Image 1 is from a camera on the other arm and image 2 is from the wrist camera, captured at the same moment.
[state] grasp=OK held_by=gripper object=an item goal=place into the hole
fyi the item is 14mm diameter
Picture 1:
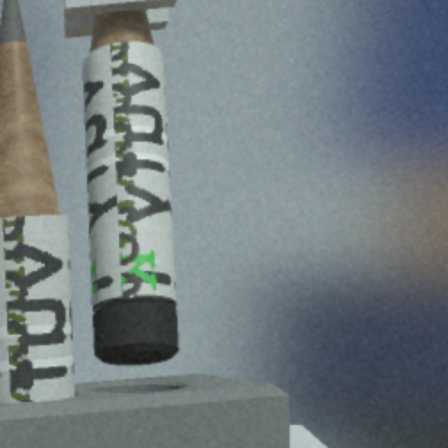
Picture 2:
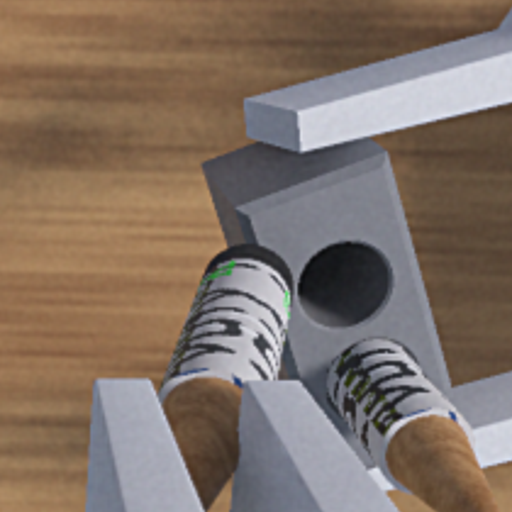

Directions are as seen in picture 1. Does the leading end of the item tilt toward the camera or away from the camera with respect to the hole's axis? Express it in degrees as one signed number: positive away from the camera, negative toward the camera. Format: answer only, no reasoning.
-17

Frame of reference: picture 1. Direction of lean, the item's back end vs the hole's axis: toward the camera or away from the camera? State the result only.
Away

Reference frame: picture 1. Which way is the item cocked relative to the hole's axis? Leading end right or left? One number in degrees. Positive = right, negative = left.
1

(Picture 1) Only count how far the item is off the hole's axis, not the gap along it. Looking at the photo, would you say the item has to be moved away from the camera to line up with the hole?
No

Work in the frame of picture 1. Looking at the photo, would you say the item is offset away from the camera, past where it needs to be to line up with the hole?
Yes
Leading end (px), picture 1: (136, 358)
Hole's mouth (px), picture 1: (136, 386)
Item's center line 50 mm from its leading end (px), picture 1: (123, 85)
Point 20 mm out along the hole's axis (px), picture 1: (132, 256)
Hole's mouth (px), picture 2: (344, 286)
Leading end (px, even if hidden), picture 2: (247, 285)
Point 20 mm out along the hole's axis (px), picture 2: (383, 331)
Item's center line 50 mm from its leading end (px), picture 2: (212, 407)
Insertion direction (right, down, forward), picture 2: [0.00, -0.38, 0.93]
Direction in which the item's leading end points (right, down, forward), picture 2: [0.30, -0.36, 0.88]
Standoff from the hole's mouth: 3.0 mm
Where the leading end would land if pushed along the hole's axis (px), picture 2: (243, 278)
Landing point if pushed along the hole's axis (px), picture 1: (137, 375)
